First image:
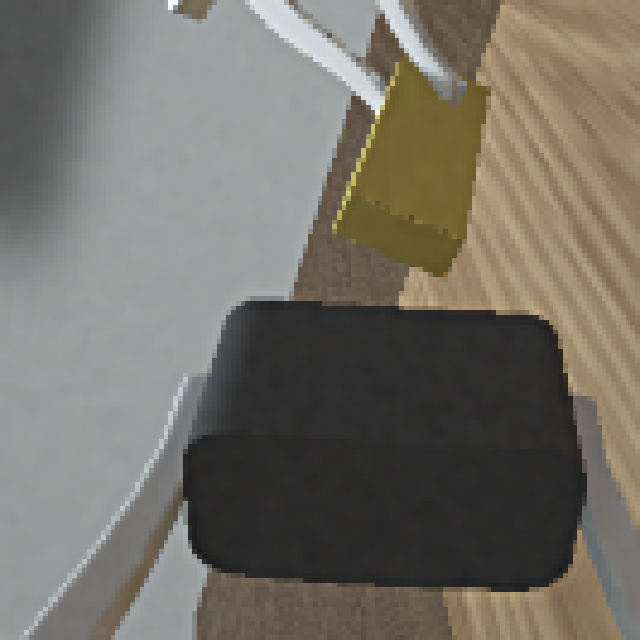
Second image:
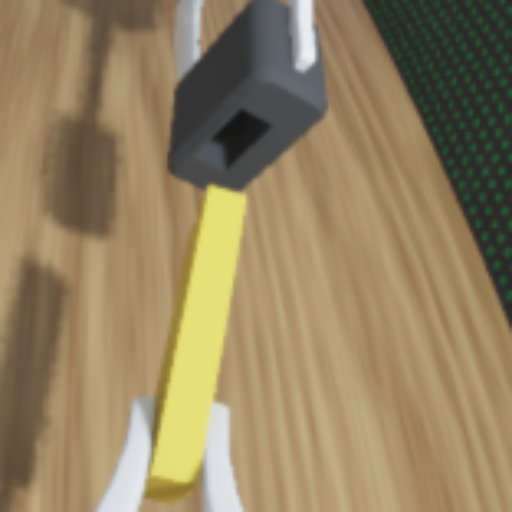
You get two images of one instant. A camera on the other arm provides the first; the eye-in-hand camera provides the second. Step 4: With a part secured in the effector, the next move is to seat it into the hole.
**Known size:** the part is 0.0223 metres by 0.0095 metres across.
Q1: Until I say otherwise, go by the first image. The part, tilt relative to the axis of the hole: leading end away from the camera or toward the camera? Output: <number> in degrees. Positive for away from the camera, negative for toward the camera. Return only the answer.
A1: 4
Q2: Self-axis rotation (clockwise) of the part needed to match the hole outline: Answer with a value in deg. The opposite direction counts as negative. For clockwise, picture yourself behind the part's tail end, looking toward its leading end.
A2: 20
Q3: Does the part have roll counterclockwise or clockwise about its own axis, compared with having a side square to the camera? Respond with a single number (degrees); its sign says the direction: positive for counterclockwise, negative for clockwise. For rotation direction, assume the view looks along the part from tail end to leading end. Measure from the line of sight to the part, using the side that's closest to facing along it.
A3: 9
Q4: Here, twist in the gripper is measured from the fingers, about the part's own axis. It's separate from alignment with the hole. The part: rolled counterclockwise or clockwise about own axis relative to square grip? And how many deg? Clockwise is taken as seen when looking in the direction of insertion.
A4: 11 degrees clockwise
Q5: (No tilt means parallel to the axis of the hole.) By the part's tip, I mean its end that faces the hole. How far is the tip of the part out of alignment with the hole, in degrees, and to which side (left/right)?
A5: 6 degrees, left
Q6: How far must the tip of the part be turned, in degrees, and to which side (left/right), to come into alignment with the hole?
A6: 6 degrees, right
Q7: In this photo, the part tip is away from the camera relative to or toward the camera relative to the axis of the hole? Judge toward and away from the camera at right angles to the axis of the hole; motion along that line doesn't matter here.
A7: toward
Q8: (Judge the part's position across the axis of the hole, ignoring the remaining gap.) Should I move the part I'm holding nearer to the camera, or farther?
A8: I should move it farther.
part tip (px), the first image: (397, 237)
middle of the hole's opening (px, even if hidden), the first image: (397, 350)
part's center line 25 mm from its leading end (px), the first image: (415, 174)
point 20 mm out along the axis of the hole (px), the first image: (400, 288)
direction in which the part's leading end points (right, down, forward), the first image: [-0.13, 0.40, -0.91]
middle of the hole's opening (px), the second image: (232, 141)
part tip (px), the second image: (216, 215)
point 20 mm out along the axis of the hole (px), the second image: (231, 195)
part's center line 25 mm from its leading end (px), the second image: (200, 300)
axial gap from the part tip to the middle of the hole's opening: 30 mm
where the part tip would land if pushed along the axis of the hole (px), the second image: (219, 132)
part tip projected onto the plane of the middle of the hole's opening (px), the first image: (392, 323)
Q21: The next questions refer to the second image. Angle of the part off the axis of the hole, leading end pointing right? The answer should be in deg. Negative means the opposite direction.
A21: 7
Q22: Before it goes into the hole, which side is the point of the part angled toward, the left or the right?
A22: It's angled toward the right.
